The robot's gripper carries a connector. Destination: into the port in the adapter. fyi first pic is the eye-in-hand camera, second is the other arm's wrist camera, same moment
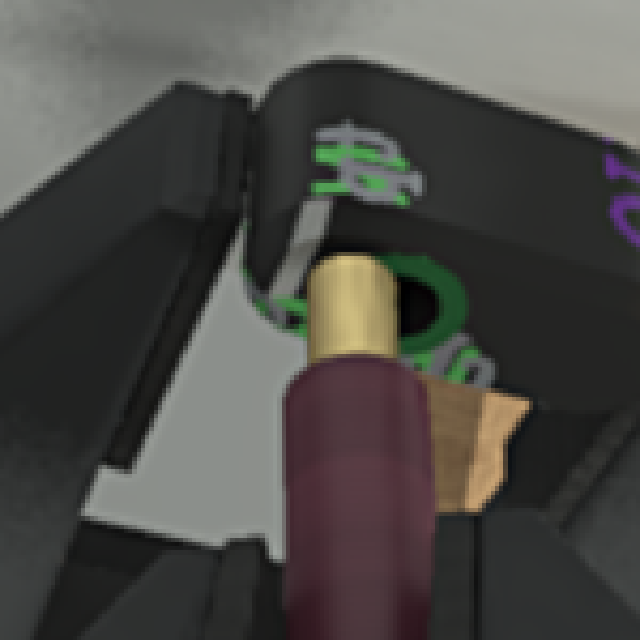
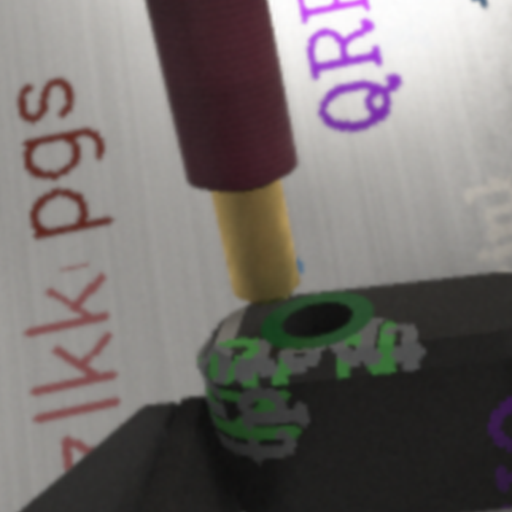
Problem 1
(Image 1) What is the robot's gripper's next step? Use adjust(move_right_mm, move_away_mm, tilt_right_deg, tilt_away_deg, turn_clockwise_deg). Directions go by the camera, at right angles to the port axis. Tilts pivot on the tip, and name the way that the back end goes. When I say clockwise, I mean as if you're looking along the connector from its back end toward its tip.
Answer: adjust(3.0, 3.8, -2, 0, 0)
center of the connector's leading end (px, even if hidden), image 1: (350, 278)
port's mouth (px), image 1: (396, 306)
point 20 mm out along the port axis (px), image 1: (398, 543)
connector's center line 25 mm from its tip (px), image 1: (364, 589)
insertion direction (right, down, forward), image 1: [-0.06, -0.76, 0.65]
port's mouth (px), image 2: (317, 319)
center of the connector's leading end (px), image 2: (268, 294)
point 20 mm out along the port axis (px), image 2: (261, 83)
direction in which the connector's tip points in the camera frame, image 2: [0.07, 0.87, 0.49]
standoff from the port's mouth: 1.5 mm
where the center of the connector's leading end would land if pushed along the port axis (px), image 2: (272, 310)
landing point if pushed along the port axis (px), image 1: (350, 262)

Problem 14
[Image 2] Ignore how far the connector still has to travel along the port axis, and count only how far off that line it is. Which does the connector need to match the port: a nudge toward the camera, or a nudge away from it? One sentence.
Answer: It needs a nudge toward the camera.
